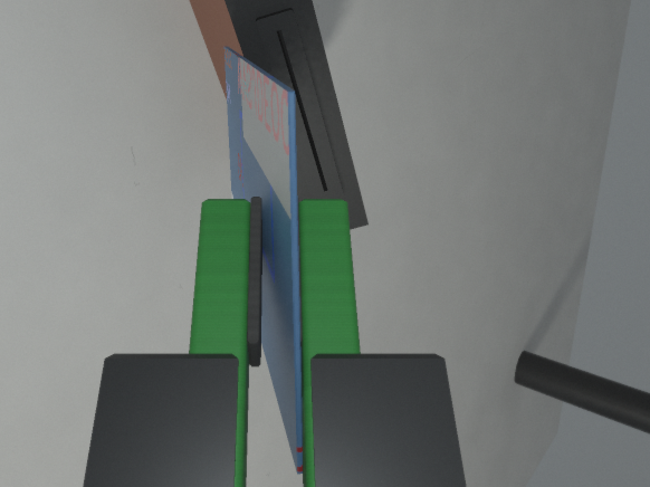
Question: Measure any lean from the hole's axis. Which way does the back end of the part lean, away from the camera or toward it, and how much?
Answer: Toward the camera, 19 degrees.

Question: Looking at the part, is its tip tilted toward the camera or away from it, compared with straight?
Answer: away

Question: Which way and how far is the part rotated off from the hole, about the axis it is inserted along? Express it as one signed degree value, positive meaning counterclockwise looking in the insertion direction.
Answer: -17°

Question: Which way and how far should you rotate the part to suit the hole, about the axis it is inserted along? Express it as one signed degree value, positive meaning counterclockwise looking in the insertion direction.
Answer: +17°

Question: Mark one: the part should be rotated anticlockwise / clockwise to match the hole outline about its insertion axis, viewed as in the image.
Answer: anticlockwise

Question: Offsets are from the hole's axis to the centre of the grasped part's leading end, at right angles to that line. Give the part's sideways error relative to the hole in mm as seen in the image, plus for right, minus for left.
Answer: -21.2 mm

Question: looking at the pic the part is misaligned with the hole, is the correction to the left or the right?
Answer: to the right

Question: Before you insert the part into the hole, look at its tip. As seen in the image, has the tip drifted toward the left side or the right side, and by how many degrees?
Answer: The left side, 7 degrees
